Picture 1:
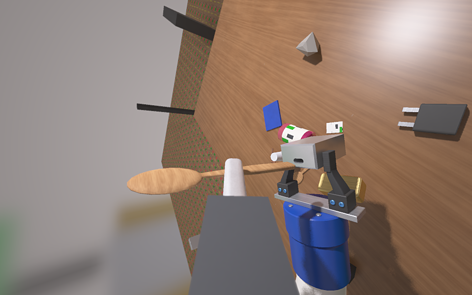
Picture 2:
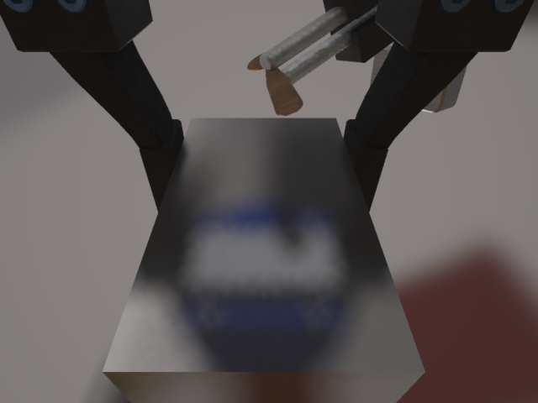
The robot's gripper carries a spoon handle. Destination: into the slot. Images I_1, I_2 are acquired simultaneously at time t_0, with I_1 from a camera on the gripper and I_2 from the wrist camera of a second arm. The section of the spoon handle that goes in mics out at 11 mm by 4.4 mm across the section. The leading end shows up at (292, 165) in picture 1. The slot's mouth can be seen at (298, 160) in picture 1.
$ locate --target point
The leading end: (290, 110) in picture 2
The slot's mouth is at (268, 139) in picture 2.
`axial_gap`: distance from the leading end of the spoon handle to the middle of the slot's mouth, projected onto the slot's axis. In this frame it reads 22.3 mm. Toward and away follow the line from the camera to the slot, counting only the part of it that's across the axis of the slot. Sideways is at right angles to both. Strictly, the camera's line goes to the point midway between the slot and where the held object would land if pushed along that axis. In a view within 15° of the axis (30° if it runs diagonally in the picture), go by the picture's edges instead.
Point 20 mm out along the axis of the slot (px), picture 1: (287, 165)
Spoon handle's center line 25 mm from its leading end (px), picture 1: (273, 167)
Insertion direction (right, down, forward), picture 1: [0.80, -0.19, 0.57]
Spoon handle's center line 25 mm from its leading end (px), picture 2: (282, 93)
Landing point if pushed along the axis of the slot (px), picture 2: (295, 143)
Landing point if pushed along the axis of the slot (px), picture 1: (305, 159)

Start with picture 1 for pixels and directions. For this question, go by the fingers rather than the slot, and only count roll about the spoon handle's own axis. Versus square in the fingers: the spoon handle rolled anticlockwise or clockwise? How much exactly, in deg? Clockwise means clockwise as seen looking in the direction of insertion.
0°

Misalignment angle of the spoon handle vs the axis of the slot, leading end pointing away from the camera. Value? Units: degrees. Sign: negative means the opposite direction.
0

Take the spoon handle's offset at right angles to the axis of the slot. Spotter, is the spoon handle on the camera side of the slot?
Yes

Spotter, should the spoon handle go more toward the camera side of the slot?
No

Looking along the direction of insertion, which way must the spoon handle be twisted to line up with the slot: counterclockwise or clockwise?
counterclockwise
